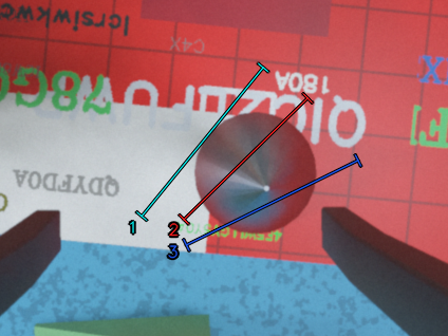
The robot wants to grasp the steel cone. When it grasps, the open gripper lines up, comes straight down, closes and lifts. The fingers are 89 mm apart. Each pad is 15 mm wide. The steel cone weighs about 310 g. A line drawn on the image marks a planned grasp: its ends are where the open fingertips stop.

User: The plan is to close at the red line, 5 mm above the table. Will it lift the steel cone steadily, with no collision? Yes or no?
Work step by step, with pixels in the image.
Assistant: Open fingertips: [183, 219] and [307, 98]
Way in: clear.
The fingers overlap it by 29 mm from their tips.
They meet a corner or a slope.
That's too steep for friction to hold.
Answer: No
